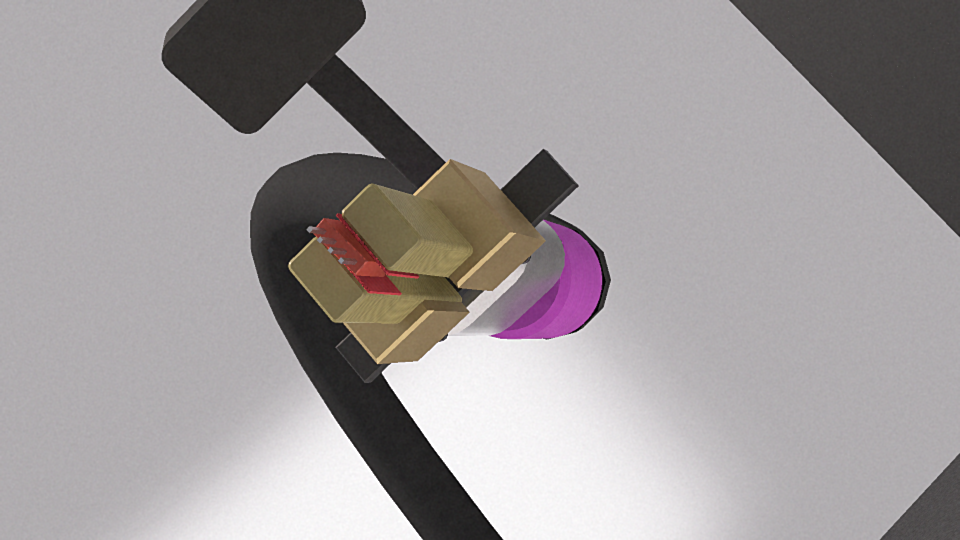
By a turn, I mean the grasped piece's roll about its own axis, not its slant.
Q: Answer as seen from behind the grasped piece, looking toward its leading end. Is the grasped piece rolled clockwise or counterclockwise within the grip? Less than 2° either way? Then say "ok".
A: Clockwise
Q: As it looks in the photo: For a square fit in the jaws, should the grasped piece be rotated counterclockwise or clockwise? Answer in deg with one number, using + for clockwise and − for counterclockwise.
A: 5
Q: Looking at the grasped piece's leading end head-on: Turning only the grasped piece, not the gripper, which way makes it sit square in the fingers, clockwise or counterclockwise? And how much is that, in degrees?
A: 5° clockwise
